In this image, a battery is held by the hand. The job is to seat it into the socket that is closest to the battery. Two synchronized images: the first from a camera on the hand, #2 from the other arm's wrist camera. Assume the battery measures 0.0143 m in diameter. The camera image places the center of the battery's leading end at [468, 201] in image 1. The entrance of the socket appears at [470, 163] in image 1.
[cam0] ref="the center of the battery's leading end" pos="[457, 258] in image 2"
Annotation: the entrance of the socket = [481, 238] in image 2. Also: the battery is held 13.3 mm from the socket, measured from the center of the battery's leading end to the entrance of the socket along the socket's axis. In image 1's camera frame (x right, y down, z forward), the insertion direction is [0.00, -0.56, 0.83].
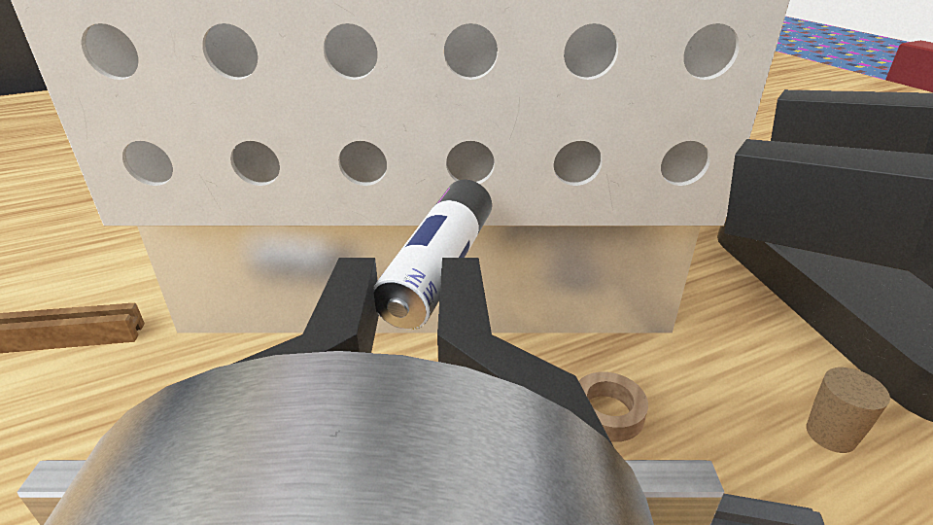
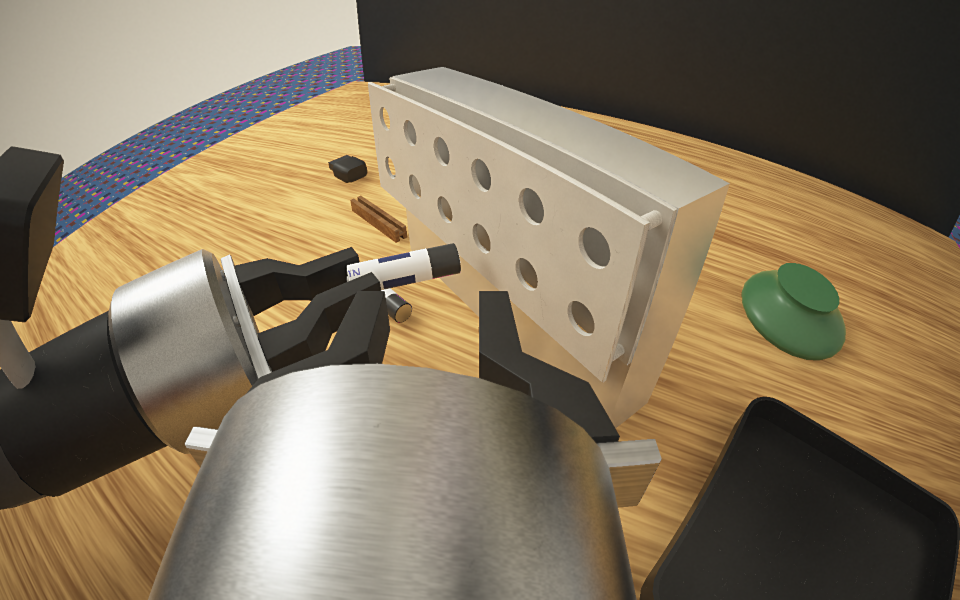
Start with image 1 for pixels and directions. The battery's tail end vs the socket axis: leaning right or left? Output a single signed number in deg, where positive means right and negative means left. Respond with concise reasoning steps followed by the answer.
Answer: Tip at [468, 201]
50 mm back along its center line: [399, 306]
If it were straight, that would be at [469, 309]
The difference has a component of 71.3 px left
At about 4.56 px/mm, that's 71.3 / 4.56 = 15.6 mm
Its tail end leans asin(15.6 / 50) = 18° that way, so its tip points right
Answer: -18
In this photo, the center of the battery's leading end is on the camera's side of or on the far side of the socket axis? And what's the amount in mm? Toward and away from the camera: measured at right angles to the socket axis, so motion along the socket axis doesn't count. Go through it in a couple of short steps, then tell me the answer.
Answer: Image 1: tip at [468, 201], socket at [470, 163]
Image 2: tip at [457, 258], socket at [481, 238]
Let g be the gap along the axis, d the offset away from image 1's camera, and s the offset to the right in image 1
s ≈ -0.5 mm
In image 1 it looks 10.7 mm out along the axis: 0.41 g + 0.91 d = 10.7
In image 2 it looks 13.6 mm out along the axis: 0.88 g + 0.3 d - 0.37 s = 13.6
Solving: g = 13.3 mm, d = 5.8 mm
Answer: 5.8 mm to the far side
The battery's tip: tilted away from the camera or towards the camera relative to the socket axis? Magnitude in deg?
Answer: 1 degree towards
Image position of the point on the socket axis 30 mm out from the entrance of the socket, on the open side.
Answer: [470, 211]
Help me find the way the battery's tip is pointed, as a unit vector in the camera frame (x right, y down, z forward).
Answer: [0.31, -0.55, 0.78]
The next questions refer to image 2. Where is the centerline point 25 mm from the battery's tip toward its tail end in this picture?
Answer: [403, 269]
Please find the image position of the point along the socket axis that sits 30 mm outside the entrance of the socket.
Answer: [425, 261]
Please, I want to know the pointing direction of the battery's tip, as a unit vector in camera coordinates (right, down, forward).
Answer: [0.96, -0.21, 0.19]
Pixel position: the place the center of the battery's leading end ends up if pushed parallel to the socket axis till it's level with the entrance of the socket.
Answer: [480, 248]
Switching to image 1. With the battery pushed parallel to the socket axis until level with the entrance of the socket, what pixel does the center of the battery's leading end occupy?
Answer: [468, 181]
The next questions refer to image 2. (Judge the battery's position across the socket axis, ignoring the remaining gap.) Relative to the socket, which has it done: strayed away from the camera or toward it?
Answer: away
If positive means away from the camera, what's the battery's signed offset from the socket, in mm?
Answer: +4.1 mm
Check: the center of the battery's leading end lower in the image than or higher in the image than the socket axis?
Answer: lower
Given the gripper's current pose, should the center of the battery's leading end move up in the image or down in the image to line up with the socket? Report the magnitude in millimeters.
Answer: 4.1 mm up
